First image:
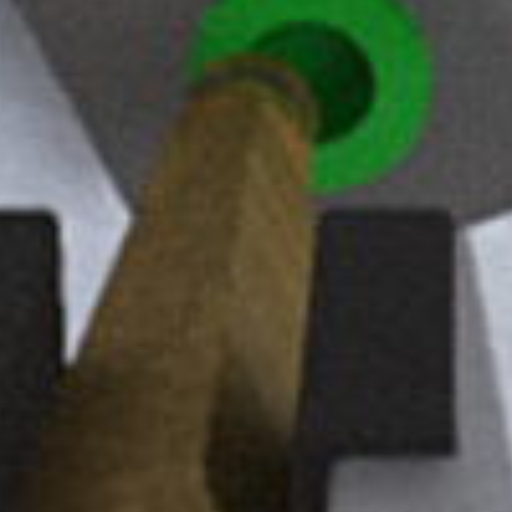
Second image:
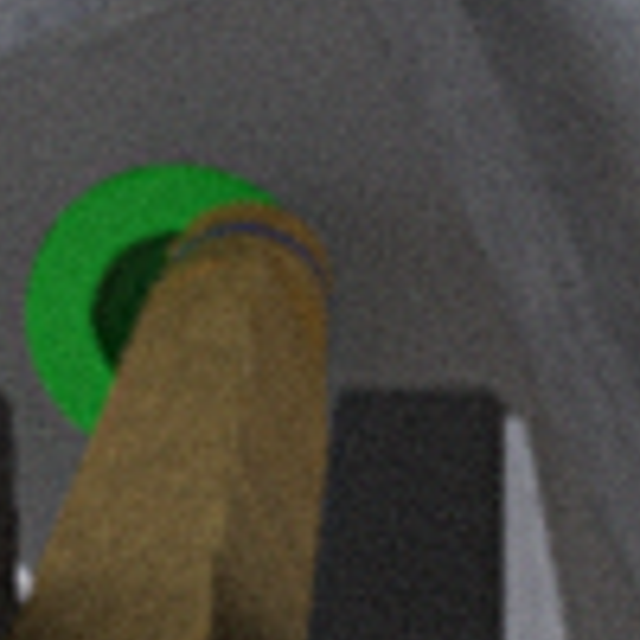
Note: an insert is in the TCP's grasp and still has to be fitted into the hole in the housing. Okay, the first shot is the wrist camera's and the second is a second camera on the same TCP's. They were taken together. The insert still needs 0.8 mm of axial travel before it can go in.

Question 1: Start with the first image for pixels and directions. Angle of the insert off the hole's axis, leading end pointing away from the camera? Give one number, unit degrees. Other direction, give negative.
9

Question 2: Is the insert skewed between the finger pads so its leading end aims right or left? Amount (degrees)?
0 degrees

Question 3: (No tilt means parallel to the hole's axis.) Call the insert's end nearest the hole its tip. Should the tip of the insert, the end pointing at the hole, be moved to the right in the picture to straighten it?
Yes

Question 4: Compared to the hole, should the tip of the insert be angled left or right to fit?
Right.

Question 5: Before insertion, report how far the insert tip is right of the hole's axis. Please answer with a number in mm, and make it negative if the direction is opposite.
-3.0

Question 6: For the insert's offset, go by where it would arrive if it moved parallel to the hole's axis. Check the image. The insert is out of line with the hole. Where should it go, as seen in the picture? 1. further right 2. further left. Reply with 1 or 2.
1

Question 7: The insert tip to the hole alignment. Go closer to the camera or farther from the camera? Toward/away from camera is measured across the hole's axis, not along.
Closer

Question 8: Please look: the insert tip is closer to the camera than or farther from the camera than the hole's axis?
Farther
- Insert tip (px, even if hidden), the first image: (248, 115)
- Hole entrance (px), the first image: (307, 83)
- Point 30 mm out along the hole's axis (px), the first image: (243, 308)
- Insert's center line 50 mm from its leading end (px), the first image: (193, 412)
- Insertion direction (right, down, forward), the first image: [0.08, -0.49, 0.87]
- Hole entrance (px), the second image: (176, 316)
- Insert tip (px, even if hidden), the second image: (249, 279)
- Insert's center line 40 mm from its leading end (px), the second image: (197, 562)
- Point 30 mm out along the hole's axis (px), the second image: (183, 430)
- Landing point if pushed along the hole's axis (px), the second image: (248, 276)
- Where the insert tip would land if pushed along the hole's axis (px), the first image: (250, 109)
